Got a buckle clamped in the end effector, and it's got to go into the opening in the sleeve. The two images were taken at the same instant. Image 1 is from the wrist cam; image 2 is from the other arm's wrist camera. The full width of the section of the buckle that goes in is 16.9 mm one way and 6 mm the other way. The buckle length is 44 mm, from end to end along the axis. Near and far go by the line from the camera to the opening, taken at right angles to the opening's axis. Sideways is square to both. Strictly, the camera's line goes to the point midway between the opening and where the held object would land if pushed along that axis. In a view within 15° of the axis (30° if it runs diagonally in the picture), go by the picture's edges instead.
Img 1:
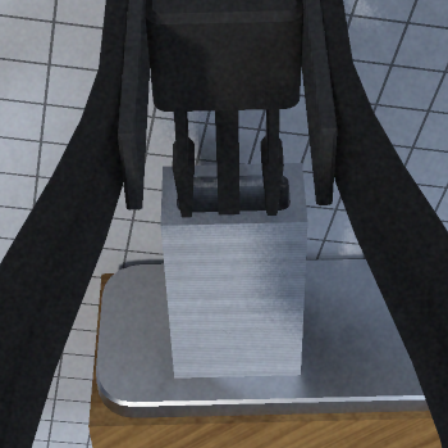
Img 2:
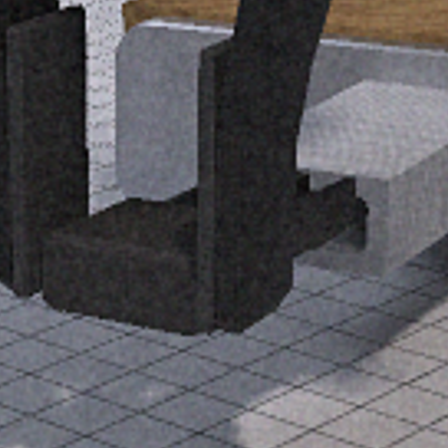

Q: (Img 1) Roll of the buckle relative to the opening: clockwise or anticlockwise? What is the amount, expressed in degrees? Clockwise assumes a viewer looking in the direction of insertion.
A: 0°

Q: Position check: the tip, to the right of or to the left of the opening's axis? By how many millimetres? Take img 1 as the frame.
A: 0.7 mm left

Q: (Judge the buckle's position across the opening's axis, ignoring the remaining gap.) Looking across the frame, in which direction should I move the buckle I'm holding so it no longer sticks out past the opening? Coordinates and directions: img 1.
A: To the right.

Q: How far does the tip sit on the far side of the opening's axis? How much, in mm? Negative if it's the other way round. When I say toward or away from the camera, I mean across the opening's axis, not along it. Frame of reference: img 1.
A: -3.5

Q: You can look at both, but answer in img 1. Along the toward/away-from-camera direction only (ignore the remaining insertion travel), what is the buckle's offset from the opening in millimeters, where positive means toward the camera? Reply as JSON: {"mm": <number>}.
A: {"mm": 3.5}

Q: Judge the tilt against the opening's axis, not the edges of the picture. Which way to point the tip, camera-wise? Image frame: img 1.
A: Toward the camera.

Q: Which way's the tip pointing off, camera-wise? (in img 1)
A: Away from the camera.

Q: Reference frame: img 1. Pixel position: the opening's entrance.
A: (233, 193)

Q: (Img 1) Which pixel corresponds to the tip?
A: (228, 201)

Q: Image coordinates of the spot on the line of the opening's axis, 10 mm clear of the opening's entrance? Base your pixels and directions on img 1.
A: (232, 151)

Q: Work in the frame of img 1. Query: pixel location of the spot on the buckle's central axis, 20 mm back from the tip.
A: (226, 116)

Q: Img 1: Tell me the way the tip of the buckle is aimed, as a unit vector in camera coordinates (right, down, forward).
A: [0.02, 0.74, 0.67]

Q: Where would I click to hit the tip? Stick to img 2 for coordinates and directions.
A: (298, 194)

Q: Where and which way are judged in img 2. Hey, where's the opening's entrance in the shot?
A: (300, 216)

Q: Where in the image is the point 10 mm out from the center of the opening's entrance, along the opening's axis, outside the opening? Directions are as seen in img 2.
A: (263, 238)

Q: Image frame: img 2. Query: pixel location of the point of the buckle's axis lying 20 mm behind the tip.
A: (222, 232)

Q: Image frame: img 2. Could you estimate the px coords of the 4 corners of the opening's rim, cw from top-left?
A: (235, 177), (369, 197), (366, 255), (234, 233)

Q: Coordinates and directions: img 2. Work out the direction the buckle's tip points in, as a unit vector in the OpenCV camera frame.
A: [0.56, -0.34, 0.75]

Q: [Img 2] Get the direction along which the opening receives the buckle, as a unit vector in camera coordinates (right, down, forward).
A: [0.56, -0.38, 0.74]

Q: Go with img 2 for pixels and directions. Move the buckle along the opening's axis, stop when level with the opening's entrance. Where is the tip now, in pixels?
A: (306, 189)

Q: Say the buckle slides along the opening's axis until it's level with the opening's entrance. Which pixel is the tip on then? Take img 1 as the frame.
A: (229, 210)
